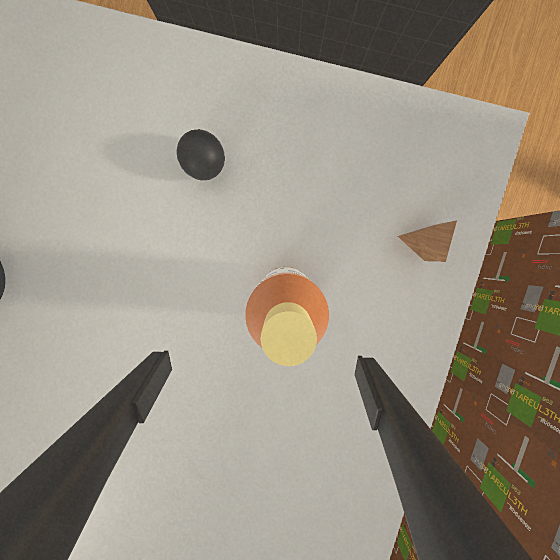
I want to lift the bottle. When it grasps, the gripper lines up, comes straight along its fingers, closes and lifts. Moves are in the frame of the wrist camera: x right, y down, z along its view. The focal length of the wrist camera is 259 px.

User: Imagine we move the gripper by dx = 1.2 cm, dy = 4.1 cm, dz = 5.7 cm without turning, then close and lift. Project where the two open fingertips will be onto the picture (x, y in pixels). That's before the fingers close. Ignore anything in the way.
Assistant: [216, 389] and [349, 393]

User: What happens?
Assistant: The fingers miss it, and close on air.
